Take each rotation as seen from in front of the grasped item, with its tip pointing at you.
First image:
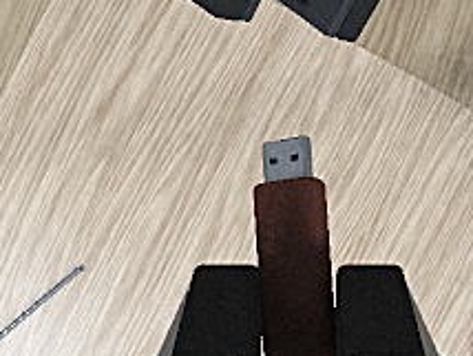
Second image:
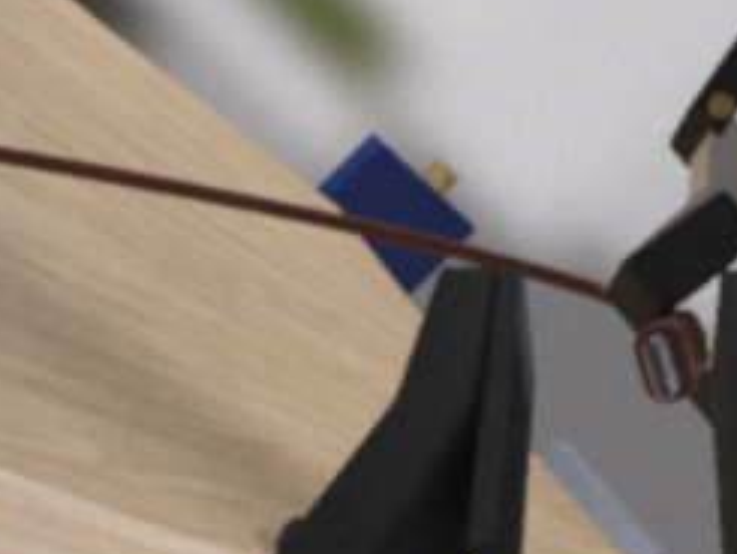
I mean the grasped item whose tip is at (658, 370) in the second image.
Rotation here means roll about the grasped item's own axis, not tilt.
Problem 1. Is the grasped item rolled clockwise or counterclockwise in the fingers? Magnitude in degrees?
Clockwise, 24 degrees
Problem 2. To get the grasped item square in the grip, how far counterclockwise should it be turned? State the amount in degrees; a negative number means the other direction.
24
